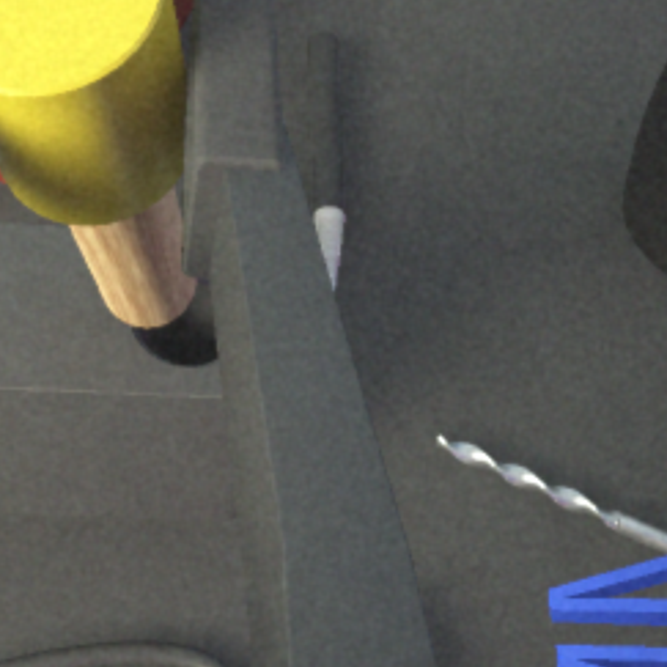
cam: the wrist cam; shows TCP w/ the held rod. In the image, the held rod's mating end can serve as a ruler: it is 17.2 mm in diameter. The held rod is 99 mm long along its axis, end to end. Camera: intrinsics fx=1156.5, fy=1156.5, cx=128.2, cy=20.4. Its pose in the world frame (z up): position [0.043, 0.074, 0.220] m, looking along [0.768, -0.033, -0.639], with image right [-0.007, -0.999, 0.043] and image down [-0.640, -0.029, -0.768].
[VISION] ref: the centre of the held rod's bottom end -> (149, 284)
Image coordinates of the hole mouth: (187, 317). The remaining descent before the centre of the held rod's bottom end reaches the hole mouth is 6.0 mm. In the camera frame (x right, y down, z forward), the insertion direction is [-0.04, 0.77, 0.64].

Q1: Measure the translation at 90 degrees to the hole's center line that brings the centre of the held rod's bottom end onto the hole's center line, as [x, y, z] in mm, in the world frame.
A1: [-2.7, -7.3, 0.0]
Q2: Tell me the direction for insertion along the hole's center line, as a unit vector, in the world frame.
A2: [0.00, 0.00, -1.00]
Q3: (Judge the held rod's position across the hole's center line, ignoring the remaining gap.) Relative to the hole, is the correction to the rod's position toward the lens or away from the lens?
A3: Toward the lens
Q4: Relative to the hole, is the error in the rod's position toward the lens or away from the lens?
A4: Away from the lens
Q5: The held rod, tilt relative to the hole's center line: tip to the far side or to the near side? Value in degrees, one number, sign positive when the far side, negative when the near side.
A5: 19
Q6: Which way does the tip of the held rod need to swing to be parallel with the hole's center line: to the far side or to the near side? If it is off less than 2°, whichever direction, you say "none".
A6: Near side
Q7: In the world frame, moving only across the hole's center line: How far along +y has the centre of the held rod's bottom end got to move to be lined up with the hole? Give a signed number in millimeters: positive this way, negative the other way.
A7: -7.3
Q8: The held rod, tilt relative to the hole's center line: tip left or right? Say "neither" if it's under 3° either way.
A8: Right
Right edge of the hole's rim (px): (238, 323)
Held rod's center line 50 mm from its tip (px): (108, 168)
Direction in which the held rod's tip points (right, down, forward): [0.14, 0.53, 0.84]
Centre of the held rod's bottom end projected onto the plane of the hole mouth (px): (148, 304)
